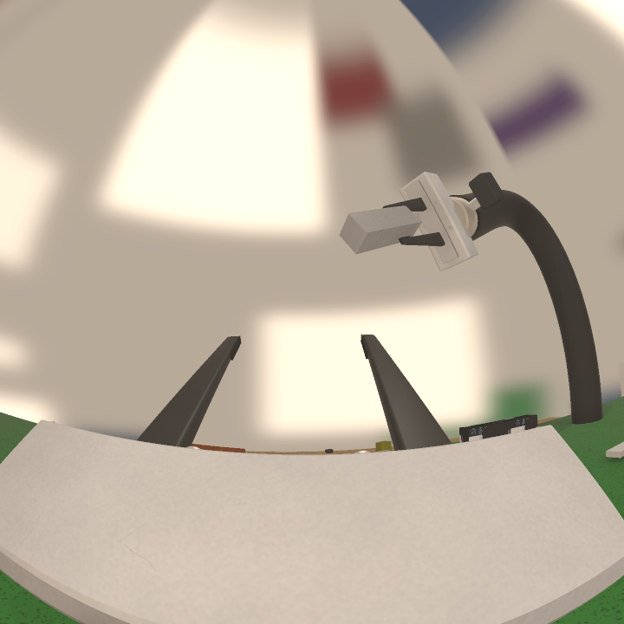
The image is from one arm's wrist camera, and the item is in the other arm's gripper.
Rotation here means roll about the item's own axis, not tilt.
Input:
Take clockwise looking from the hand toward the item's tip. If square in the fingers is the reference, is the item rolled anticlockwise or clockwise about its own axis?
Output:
Clockwise
